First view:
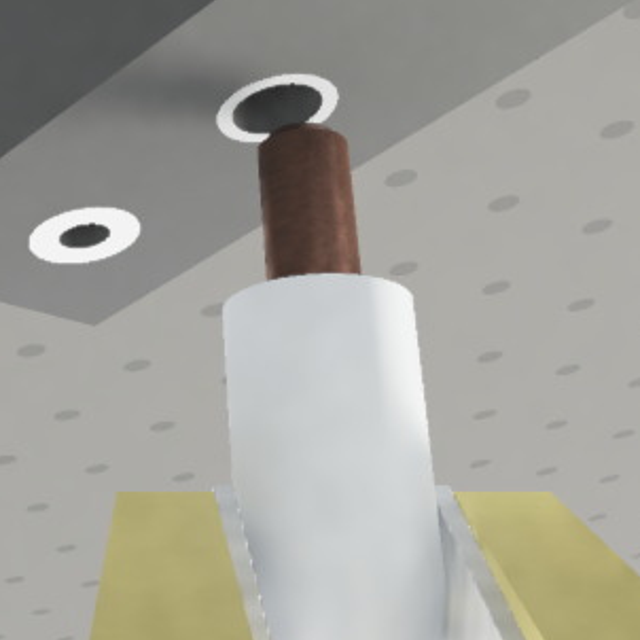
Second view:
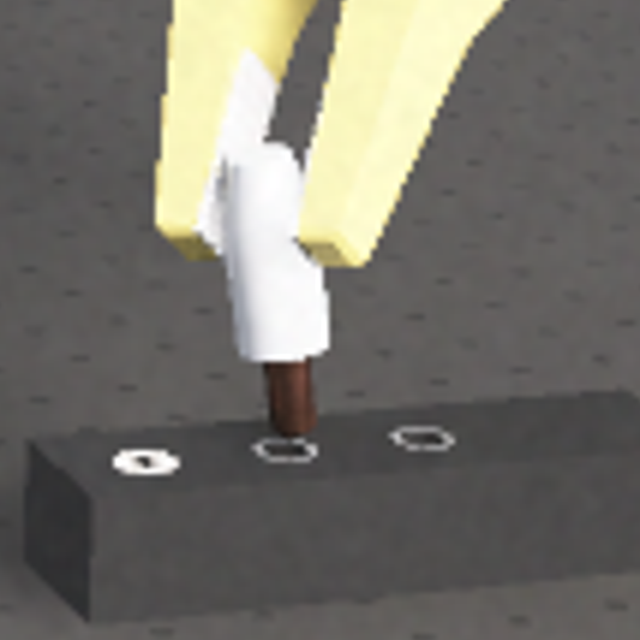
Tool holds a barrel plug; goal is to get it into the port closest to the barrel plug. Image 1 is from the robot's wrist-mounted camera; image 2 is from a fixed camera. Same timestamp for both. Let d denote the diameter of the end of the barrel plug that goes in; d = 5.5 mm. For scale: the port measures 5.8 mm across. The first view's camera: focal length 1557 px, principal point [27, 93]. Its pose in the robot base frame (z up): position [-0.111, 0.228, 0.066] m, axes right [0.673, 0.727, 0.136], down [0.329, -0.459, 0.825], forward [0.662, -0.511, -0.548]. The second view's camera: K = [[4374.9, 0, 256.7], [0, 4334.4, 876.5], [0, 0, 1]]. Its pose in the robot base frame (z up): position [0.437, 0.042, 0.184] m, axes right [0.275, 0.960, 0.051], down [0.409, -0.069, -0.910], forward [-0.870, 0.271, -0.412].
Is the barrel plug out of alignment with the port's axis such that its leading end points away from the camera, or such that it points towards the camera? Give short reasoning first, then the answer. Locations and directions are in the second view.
If it were straight, the barrel plug would be seen about 72° from end-on
It's seen about 69° from end-on
Its rear end leans 72 - 69 = 3° towards the camera, so its leading end points away from the camera
Final answer: away

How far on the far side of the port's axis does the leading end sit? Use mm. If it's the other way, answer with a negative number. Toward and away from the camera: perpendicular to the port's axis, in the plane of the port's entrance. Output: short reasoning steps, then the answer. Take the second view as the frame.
The second view: leading end at [295, 432], port at [285, 450]
The first view: leading end at [301, 135], port at [277, 108]
Let g be the gap along the axis, d the offset away from the second view's camera, and s the offset to the right in the second view
s ≈ 1.0 mm
In the second view it looks 2.2 mm out along the axis: 0.95 g + 0.32 d = 2.2
In the first view it looks 2.0 mm out along the axis: 0.86 g - 0.5 d - 0.09 s = 2.0
Solving: g = 2.4 mm, d = -0.1 mm
Final answer: -0.1

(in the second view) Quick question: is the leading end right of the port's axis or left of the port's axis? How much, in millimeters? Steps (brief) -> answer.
Leading end at [295, 432], port at [285, 450]
Gap along the axis ≈ 2.4 mm
Pushed straight in, it lands at [294, 450]
Its miss has a component of 8.4 px right
Scale that way ≈ 8.4 px/mm
Offset = 8.4 / 8.4 = 1.0 mm
Final answer: 1.0 mm right

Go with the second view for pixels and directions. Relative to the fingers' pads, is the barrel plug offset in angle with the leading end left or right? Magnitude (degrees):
0°

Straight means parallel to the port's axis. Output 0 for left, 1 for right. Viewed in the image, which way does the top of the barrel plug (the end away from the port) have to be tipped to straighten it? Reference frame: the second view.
1

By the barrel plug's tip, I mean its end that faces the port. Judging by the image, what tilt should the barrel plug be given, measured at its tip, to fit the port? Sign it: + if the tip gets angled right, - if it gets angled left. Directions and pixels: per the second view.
-10°
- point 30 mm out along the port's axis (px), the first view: [407, 590]
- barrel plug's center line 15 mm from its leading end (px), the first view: [322, 373]
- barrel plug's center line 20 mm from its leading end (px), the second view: [275, 273]
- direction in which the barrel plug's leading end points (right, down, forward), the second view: [0.12, 0.89, 0.44]
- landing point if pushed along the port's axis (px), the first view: [292, 103]

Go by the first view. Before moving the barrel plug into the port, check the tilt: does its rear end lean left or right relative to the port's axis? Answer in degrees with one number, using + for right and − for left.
-9

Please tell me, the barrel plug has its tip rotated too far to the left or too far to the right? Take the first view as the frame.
Too far to the right.
